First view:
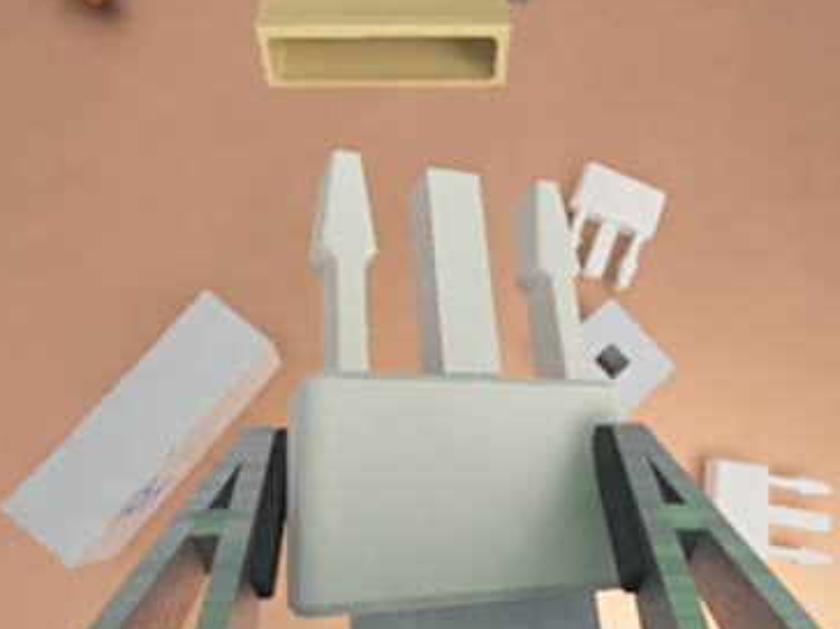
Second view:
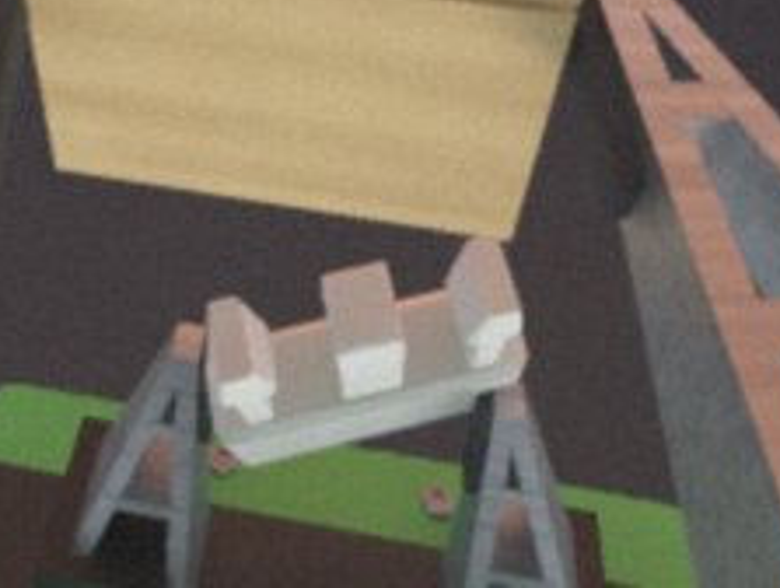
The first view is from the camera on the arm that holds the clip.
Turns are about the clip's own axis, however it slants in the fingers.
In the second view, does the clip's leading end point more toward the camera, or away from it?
toward
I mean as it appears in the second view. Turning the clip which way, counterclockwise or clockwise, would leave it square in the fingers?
clockwise
